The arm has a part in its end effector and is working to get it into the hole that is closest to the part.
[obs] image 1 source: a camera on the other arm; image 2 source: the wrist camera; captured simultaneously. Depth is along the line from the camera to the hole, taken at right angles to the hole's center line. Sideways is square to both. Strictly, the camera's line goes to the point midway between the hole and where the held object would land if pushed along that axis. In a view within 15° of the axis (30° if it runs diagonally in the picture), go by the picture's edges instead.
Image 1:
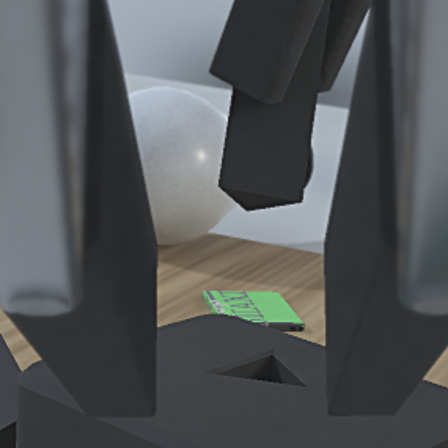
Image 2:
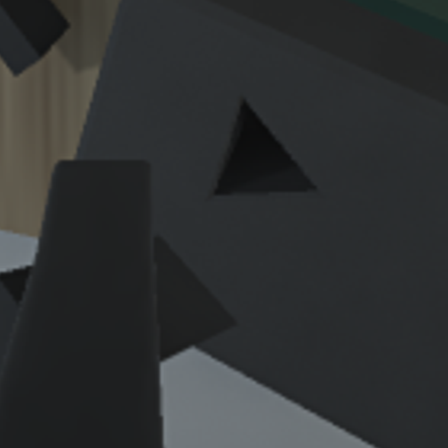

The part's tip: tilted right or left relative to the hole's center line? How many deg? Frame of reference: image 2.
16° right
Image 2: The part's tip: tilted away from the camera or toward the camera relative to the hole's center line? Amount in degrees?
23° away
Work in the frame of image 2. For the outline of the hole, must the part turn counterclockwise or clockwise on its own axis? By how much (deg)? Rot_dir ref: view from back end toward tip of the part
17° clockwise
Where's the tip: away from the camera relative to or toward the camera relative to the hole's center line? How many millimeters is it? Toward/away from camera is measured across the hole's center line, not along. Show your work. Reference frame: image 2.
Image 2: tip at [179, 305], hole at [256, 163]
Image 1: tip at [255, 200], hole at [264, 369]
Let g be the gap along the axis, d the offset away from image 2's camera, and s the offset to the right in image 2
s ≈ -2.8 mm
In image 2 it looks 20.7 mm out along the axis: 0.55 g + 0.83 d + 0.01 s = 20.7
In image 1 it looks 29.8 mm out along the axis: 0.94 g - 0.26 d - 0.23 s = 29.8
Solving: g = 32.1 mm, d = 3.7 mm
So: 3.7 mm away
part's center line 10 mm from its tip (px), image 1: [263, 146]
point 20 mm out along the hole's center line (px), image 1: [274, 267]
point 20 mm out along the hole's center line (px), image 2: [227, 239]
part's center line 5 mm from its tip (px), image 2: [165, 311]
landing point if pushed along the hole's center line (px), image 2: [234, 173]
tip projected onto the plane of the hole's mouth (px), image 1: [240, 368]
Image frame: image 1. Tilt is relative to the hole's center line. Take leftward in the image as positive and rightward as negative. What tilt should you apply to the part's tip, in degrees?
-3°
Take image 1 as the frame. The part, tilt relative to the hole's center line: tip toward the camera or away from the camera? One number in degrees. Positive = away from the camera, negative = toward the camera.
-28
